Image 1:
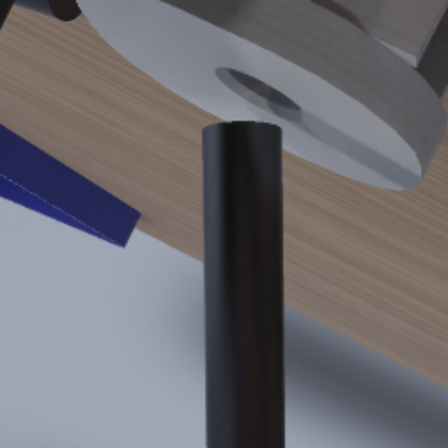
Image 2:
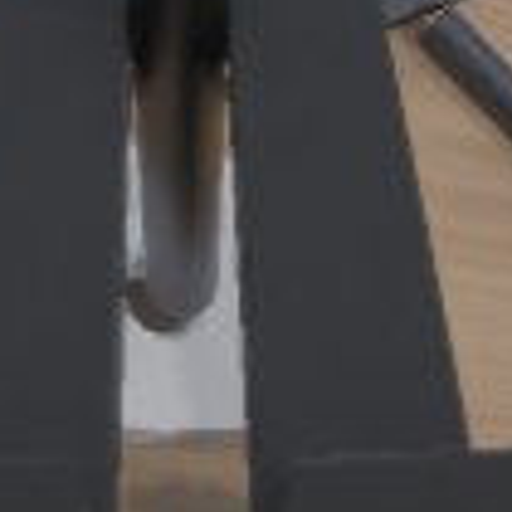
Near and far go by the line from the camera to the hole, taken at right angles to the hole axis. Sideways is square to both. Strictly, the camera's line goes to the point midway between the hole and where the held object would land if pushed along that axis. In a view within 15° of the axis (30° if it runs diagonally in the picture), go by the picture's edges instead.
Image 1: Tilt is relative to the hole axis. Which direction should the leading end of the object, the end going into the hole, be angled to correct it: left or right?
right
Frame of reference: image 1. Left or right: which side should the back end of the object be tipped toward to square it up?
Left
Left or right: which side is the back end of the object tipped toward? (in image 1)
Right
